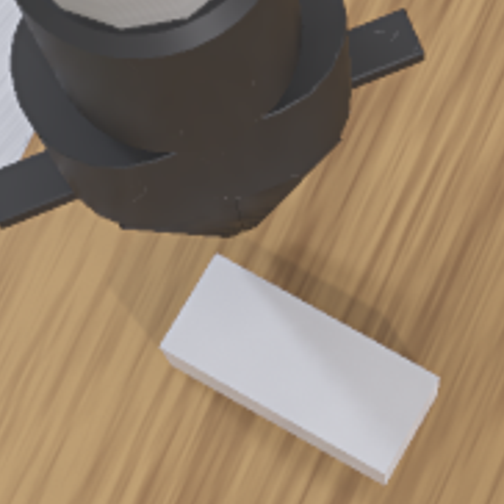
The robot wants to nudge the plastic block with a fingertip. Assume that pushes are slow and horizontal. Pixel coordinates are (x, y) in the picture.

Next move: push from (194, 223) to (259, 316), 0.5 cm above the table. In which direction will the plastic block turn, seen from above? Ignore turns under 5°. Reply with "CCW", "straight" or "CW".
straight
